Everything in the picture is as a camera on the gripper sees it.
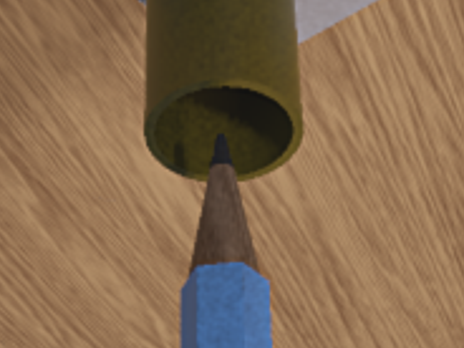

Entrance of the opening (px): [223, 133]
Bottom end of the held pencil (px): [220, 136]
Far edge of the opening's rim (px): [224, 177]
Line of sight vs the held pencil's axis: 50°
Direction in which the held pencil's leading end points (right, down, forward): [-0.01, -0.85, 0.53]
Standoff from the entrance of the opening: 3.6 mm
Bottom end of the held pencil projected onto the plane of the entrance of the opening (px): [220, 115]
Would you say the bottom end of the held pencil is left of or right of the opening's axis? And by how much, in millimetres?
Left, 0.4 mm
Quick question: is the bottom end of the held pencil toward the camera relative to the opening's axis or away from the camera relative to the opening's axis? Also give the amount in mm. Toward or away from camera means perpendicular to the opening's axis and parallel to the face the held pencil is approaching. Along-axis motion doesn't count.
Toward, 3.8 mm
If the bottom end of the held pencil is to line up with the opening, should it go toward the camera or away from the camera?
Away
